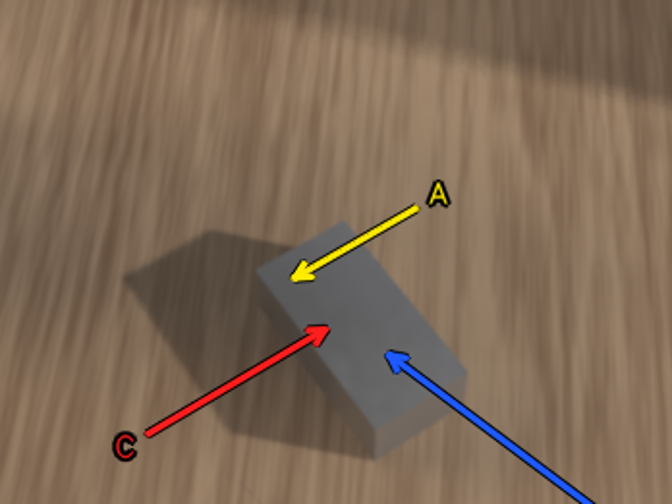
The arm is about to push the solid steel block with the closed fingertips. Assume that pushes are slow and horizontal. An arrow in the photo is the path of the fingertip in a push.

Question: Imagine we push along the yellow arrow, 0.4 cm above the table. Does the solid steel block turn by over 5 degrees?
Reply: Yes.

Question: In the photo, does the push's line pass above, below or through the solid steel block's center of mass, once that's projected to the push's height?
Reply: Above it

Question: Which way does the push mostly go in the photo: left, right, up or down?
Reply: left

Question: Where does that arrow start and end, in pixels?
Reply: From (415, 208) to (294, 277)
